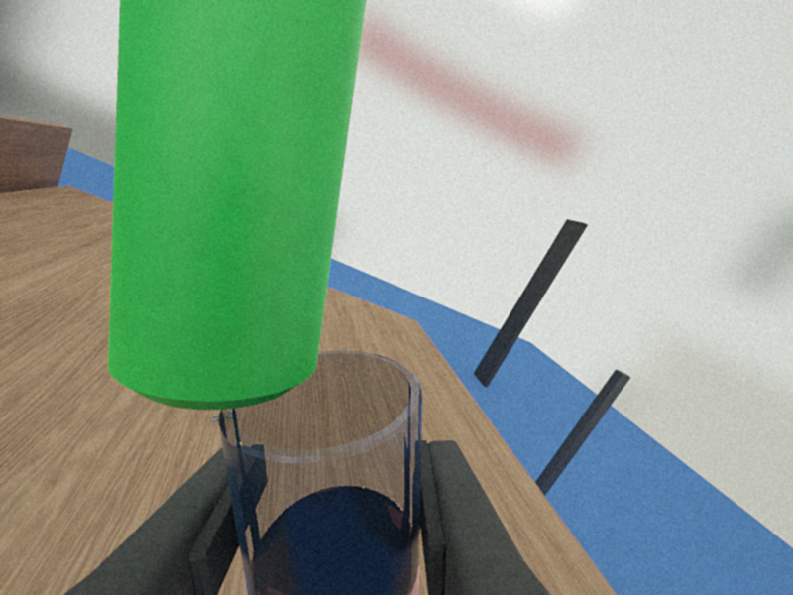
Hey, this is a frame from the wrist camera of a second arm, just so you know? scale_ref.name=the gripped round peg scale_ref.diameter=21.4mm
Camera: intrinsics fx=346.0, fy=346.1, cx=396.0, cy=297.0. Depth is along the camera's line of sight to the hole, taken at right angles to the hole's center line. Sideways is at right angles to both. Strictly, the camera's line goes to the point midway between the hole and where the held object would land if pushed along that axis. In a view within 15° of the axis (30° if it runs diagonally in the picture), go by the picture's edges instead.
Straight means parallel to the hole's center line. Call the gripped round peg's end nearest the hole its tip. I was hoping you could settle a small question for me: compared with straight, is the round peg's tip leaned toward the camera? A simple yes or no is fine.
Yes
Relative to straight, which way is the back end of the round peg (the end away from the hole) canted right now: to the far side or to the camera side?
Far side
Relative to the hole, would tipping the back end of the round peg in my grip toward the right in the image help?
No
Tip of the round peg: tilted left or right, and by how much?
Left by 11°
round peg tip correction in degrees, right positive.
11
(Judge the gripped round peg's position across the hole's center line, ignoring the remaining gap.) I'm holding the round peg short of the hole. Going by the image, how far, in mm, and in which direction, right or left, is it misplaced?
12 mm, left
